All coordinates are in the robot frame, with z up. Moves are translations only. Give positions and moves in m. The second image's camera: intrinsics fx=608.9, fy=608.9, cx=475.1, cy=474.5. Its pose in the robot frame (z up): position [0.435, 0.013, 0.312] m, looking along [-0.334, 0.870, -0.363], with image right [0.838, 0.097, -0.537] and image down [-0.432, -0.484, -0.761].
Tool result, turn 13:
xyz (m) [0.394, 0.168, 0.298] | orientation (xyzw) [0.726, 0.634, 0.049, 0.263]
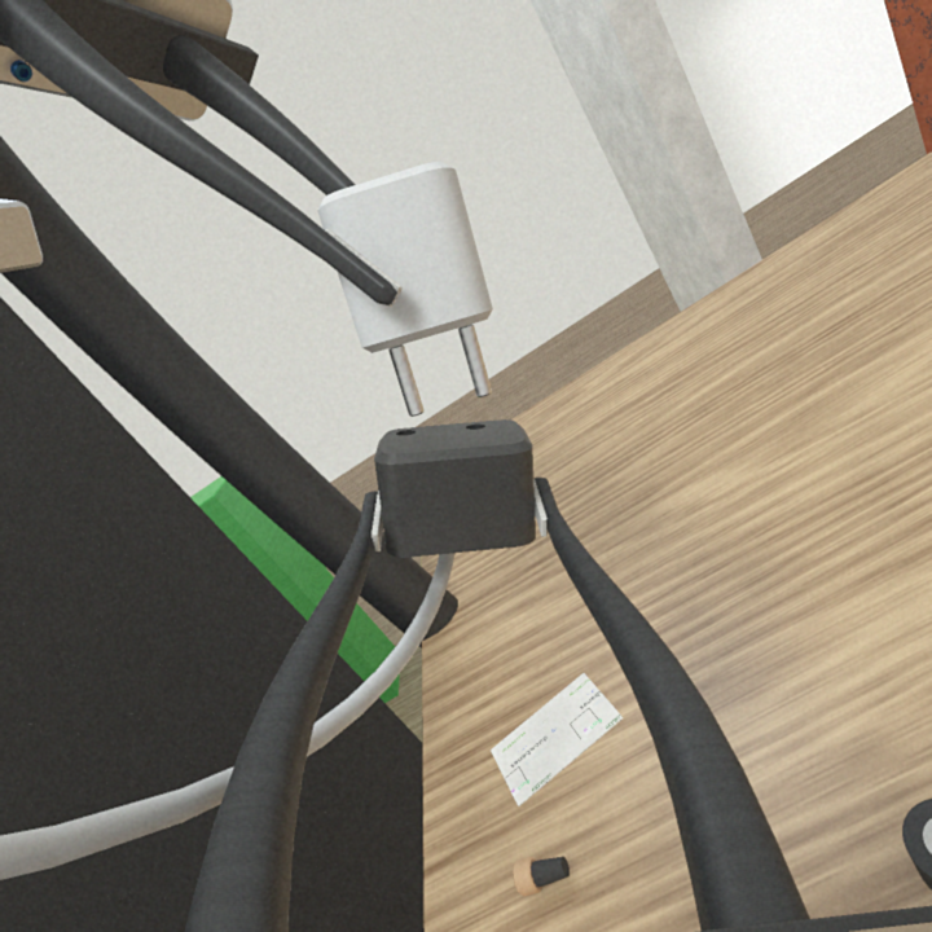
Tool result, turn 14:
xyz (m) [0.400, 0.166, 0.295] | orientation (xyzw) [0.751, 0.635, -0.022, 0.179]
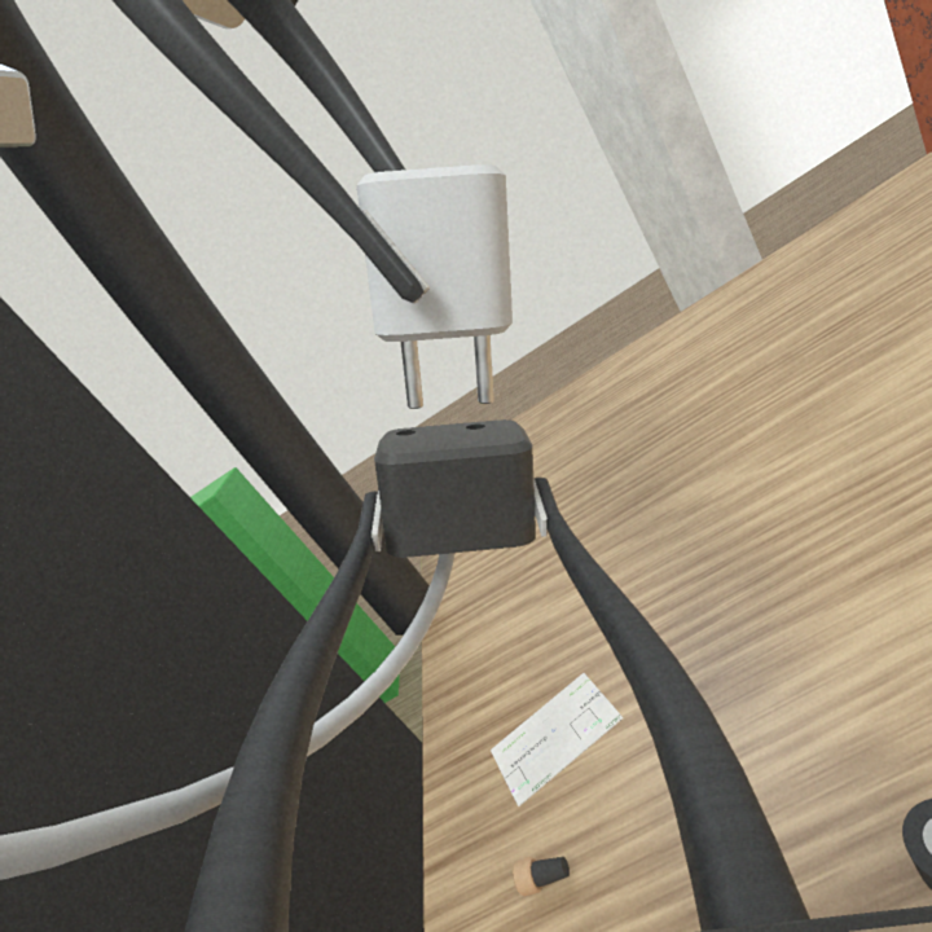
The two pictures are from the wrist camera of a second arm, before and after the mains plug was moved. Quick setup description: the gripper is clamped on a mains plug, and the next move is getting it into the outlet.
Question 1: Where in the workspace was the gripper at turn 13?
[0.394, 0.168, 0.298]
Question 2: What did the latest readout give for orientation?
[0.751, 0.635, -0.022, 0.179]
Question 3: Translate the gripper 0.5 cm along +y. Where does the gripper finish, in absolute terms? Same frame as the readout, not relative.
[0.400, 0.171, 0.295]
